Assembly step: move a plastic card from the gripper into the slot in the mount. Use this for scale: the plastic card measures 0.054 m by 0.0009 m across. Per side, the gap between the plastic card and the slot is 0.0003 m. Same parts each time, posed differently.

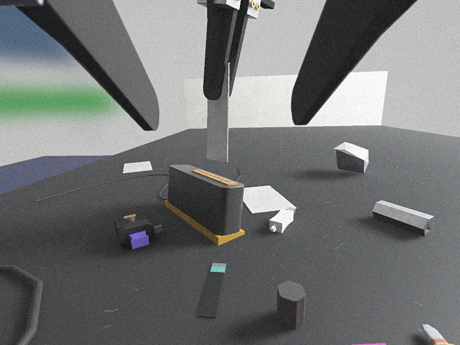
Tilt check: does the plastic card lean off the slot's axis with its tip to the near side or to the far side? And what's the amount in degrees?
4.5° to the near side
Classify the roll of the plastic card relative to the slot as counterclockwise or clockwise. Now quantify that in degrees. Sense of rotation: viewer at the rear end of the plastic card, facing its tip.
12.9° clockwise
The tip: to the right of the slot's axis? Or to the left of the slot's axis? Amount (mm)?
2.3 mm right
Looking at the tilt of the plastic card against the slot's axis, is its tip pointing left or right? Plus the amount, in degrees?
3.5° right
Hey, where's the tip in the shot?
x=216, y=160

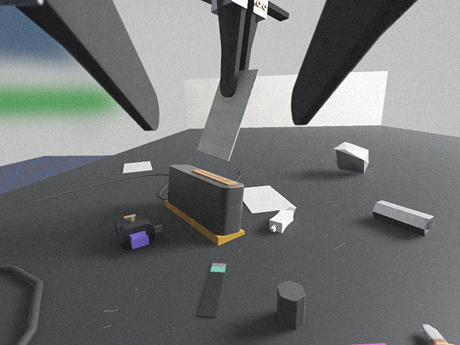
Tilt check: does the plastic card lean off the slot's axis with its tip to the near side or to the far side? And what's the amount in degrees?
5.6° to the near side
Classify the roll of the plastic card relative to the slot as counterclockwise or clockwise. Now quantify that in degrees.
1.8° counterclockwise
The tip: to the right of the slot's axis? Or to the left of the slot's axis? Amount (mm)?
2.7 mm left
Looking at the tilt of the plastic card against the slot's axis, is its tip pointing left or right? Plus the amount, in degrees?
14.1° left
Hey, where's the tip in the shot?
x=211, y=155

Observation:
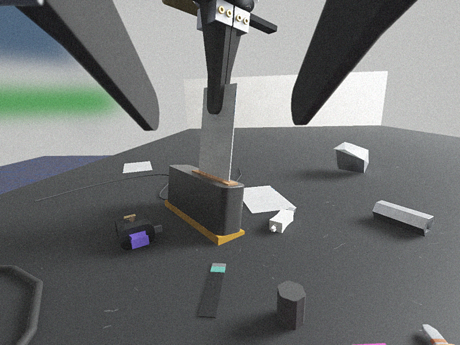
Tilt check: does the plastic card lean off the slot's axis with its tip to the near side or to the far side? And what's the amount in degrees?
0.0°
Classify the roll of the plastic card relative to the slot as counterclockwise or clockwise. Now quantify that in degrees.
0.0°
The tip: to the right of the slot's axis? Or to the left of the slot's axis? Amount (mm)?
0.0 mm
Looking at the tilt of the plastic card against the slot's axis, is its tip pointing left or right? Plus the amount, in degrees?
0.0°
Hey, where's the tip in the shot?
x=212, y=175
